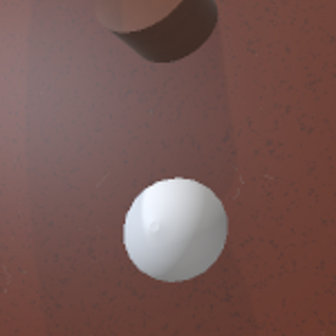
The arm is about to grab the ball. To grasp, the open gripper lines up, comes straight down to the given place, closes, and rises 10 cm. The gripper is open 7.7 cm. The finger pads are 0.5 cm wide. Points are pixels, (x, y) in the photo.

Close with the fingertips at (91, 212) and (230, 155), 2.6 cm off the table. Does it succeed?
No.
